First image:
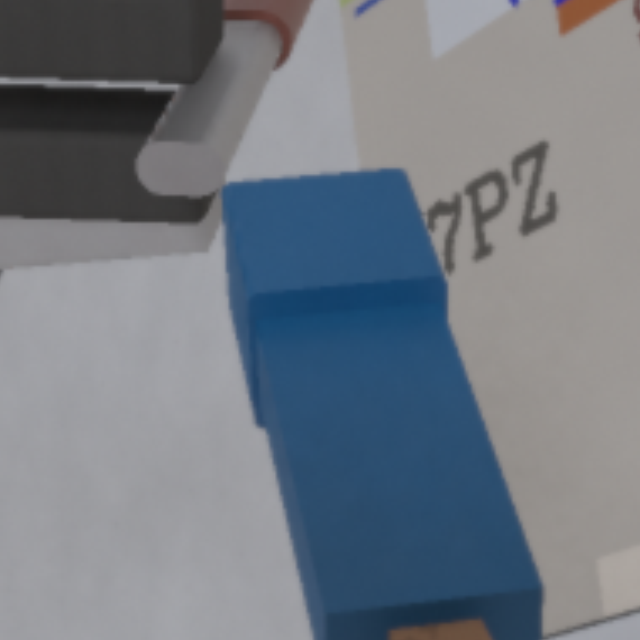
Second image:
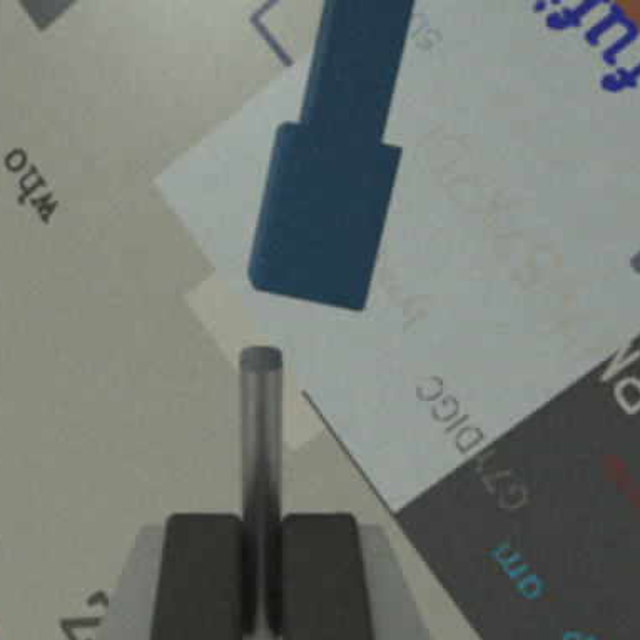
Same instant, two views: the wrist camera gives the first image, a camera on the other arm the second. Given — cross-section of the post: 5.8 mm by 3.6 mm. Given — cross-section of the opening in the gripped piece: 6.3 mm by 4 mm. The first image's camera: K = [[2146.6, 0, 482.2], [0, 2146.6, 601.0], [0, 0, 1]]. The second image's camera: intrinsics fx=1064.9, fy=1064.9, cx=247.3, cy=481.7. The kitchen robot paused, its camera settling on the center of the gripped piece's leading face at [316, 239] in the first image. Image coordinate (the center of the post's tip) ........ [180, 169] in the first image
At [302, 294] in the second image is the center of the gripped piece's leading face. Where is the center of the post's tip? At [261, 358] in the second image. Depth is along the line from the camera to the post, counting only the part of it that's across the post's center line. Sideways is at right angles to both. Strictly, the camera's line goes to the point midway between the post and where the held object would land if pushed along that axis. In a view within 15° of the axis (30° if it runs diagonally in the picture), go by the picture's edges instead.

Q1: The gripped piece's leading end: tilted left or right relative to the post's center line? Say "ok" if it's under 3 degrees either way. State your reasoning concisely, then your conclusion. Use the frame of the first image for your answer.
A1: Leading end at [316, 239]
30 mm back along its center line: [398, 519]
If it were straight, that would be at [264, 417]
The difference has a component of 166.3 px right
At about 18.72 px/mm, that's 166.3 / 18.72 = 8.9 mm
Its rear end leans asin(8.9 / 30) = 17° that way, so its leading end points left
Final answer: left
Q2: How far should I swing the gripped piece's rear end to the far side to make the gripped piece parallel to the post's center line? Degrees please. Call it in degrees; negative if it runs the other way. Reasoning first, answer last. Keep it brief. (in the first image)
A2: Leading end at [316, 239]
30 mm back along its center line: [398, 519]
If it were straight, that would be at [264, 417]
The difference has a component of 56.0 px to the far side
At about 17.1 px/mm, that's 56.0 / 17.1 = 3.3 mm
Its rear end leans asin(3.3 / 30) = 6° that way, so its leading end points to the near side
Final answer: -6
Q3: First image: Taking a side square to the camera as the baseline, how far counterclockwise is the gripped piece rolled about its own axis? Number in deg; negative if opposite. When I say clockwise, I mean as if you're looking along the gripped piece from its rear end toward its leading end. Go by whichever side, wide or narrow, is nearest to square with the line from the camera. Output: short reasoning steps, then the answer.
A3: Across its leading end, its midline runs from [224, 247] to [407, 231]
Square to the camera, that would run from [227, 264] to [405, 214]
So it's rolled about 12° clockwise
Final answer: -12
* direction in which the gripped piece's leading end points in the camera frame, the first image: [-0.21, -0.63, 0.75]
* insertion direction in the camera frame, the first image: [0.02, -0.46, 0.89]
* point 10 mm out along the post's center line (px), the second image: [260, 239]
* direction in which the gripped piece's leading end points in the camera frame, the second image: [-0.21, 0.94, 0.26]
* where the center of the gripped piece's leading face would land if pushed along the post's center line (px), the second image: [301, 319]
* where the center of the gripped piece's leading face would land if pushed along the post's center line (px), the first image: [319, 228]
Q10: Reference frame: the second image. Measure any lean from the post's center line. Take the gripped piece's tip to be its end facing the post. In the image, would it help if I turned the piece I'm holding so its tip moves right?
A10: Yes
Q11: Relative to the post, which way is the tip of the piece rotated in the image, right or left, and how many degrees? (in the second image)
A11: Left, 12 degrees
